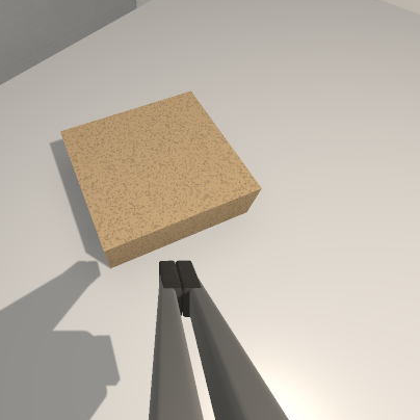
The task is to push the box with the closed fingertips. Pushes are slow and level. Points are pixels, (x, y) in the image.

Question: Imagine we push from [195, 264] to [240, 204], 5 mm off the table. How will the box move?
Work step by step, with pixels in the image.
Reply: In the image, it goes mostly up.
The center of mass is at [154, 172]. Projected to the push's height, it's at [154, 181].
The push's line passes right of the center of mass.
Pushing up, right of the center of mass, turns it counterclockwise.
Answer: It slides, and turns counterclockwise by about 10° (seen from above).
